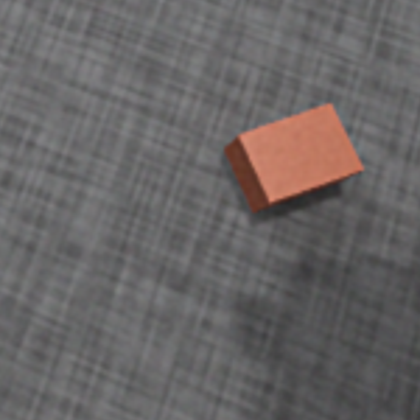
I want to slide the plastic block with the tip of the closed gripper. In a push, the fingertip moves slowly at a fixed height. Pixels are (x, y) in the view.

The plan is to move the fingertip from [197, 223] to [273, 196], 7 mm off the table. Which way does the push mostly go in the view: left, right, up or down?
right

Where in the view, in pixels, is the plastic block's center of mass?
[291, 158]

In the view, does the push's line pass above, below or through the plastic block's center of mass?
Below it

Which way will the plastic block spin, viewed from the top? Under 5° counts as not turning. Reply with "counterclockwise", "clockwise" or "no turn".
counterclockwise
